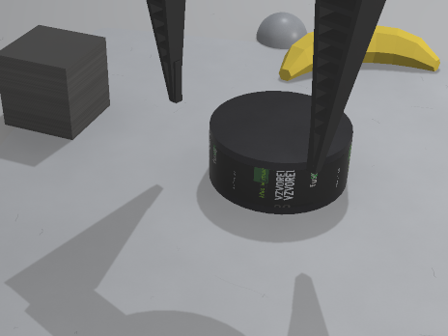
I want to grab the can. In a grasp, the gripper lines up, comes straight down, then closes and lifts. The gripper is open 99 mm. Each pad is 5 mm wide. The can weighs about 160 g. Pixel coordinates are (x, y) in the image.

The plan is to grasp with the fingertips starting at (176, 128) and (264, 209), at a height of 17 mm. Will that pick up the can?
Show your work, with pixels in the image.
Way in: clear.
The fingers overlap it by 18 mm from their tips.
They only catch its edge, so the first finger pushes it aside.
Answer: No.
